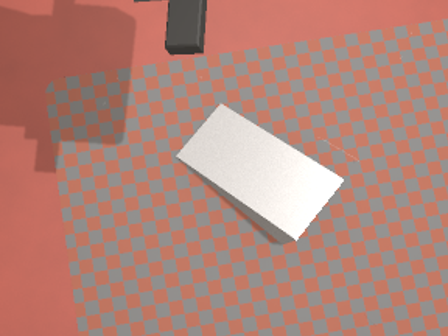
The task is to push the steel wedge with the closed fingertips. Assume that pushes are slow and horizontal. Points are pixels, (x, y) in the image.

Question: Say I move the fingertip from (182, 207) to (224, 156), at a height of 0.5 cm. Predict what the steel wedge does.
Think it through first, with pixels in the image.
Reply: In the image, it goes mostly up.
The center of mass is at (269, 182).
The push's line passes left of the center of mass.
Pushing up, left of the center of mass, turns it clockwise.
Answer: It slides, and turns clockwise by about 25° (seen from above).
